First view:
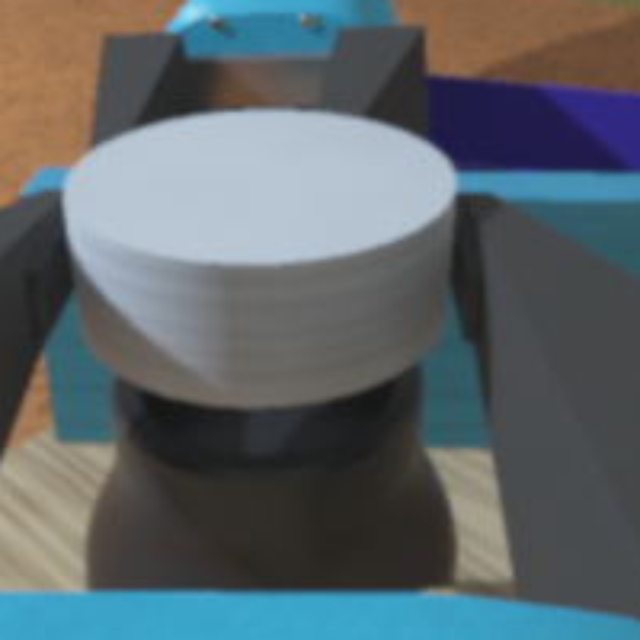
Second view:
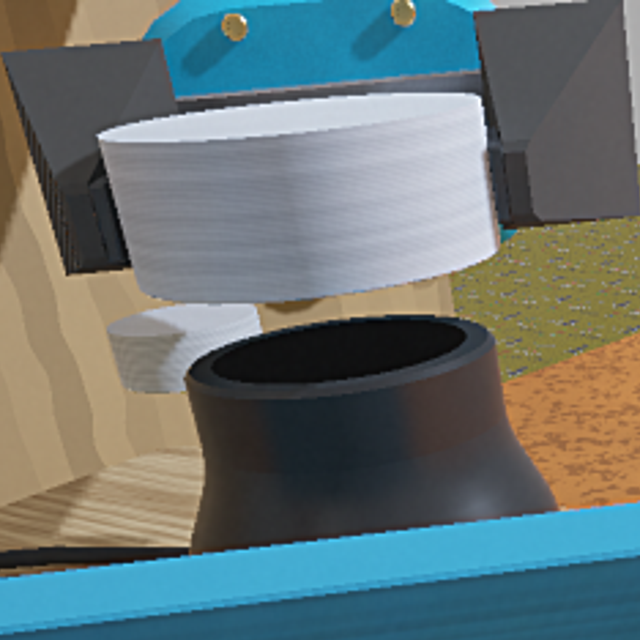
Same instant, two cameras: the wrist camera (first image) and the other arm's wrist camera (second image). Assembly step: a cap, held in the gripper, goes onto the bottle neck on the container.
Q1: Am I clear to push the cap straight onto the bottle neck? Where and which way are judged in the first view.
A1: Yes. It's lined up and straight, so slide it straight on.

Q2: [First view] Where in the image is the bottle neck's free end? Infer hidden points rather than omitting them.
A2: (268, 371)

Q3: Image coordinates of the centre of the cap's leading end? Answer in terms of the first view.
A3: (266, 298)

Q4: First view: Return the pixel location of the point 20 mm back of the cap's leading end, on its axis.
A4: (262, 183)

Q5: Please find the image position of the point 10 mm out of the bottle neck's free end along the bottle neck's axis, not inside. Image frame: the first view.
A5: (266, 319)

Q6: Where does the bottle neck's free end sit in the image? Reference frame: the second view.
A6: (340, 349)

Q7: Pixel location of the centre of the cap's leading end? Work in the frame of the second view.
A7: (323, 263)

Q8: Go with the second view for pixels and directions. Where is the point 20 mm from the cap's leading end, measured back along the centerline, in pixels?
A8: (295, 127)

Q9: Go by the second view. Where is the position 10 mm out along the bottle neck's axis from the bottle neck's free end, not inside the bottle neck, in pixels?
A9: (328, 287)

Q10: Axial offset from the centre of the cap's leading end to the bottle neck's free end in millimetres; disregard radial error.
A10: 13.7 mm

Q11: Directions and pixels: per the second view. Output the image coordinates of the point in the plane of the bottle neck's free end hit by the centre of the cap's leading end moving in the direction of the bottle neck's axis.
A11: (340, 350)

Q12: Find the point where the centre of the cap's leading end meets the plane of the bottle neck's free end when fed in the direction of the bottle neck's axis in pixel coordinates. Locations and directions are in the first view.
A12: (268, 370)

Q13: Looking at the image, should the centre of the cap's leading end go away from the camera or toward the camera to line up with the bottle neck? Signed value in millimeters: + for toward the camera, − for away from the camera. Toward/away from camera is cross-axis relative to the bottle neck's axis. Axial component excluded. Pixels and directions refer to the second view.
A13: -0.3
